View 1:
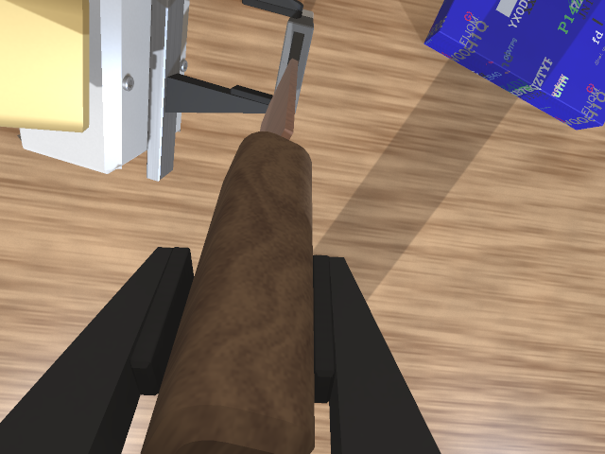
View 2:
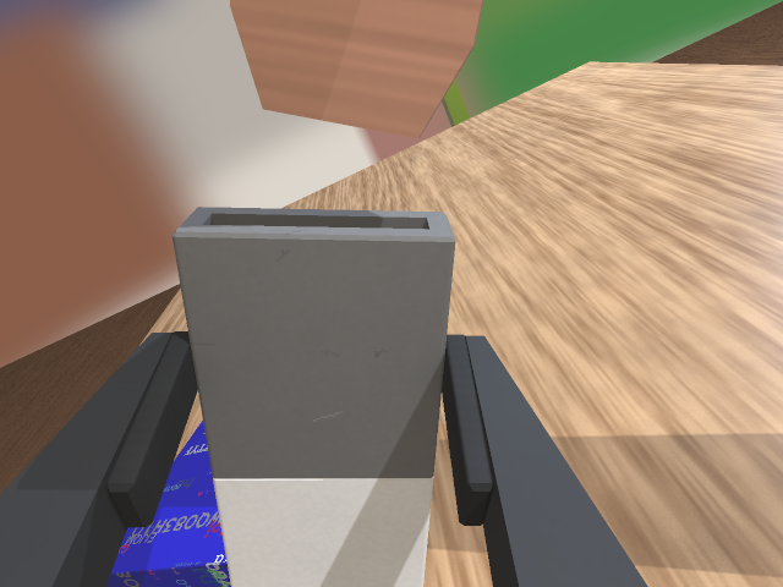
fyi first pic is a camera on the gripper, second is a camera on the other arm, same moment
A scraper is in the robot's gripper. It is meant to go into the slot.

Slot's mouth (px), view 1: [291, 70]
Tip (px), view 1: [280, 83]
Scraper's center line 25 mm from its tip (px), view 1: [275, 118]
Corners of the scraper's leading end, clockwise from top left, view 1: [289, 60], [292, 62], [271, 105], [269, 104]
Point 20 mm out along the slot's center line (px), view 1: [288, 84]
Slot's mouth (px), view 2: [318, 221]
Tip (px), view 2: [340, 123]
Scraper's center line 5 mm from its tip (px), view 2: [346, 63]
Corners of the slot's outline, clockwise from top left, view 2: [211, 213], [426, 217], [429, 229], [202, 224]
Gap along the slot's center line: 10.3 mm
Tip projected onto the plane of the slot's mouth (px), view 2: [341, 229]
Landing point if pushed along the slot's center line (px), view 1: [282, 76]

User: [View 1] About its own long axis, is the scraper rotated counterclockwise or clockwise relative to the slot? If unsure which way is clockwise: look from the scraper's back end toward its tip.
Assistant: Clockwise

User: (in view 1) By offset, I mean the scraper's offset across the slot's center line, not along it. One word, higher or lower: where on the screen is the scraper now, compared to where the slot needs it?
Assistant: lower

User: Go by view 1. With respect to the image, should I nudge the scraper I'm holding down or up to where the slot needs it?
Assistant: up

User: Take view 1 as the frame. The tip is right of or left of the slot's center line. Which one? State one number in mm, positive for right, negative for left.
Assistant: -2.9

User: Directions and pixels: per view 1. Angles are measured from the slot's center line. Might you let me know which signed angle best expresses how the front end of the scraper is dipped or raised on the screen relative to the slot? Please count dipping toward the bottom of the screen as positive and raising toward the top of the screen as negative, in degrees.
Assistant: -7°

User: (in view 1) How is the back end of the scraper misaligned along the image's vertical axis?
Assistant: Tilted down

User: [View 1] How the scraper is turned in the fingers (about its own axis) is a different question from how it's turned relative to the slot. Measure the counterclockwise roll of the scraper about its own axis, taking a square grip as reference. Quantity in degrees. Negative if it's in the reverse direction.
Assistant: -23

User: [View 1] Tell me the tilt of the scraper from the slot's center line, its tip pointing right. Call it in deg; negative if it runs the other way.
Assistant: 0

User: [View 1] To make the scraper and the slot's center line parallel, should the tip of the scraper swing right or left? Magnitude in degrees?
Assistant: 0°
